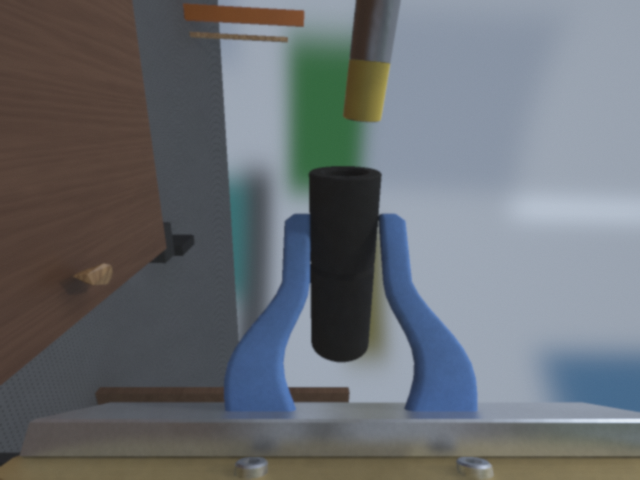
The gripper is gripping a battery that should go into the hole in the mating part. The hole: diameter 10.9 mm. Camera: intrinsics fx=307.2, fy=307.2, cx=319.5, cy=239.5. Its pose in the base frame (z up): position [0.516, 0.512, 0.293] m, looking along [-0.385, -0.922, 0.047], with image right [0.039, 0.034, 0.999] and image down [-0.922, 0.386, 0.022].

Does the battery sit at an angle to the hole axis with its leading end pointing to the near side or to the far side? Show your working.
If it were straight, the battery would be seen about 89° from end-on
It's seen about 83° from end-on
Its back end leans 89 - 83 = 6° to the near side, so its leading end points to the far side
=> Far side

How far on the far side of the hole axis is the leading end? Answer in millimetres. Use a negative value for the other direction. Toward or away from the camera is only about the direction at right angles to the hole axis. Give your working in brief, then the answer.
Leading end at (361, 119), hole at (345, 171)
Gap along the axis ≈ 12.4 mm
Pushed straight in, it lands at (359, 165)
Its miss has a component of 6.8 px to the far side
Scale that way ≈ 0.62 px/mm
Offset = 6.8 / 0.62 = 11.0 mm
=> 11.0

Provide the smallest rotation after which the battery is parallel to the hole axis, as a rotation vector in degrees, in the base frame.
[0, 4, -7]

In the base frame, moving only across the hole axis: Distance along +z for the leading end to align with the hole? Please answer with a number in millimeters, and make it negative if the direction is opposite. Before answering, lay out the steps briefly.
Move right ≈ -3.9 mm, along [0.04, 0.14, 0.99]
Move to the far side ≈ -11.0 mm, along [0.01, -0.99, 0.14]
z: -3.9 × 0.99 + -11.0 × 0.14 = -5.4 mm
=> -5.4

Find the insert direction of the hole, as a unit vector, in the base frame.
[-1.00, 0.00, 0.04]

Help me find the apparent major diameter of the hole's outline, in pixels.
42 px

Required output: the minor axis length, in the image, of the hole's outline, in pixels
8 px

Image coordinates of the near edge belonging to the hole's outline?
(344, 175)

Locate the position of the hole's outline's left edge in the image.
(324, 171)

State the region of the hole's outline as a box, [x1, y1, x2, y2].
[324, 168, 366, 175]

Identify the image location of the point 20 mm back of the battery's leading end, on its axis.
(373, 32)

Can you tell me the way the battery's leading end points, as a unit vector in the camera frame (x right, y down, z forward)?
[-0.08, 0.87, 0.49]

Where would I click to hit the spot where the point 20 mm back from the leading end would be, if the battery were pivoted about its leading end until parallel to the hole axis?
(365, 33)

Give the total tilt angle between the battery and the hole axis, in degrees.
8°
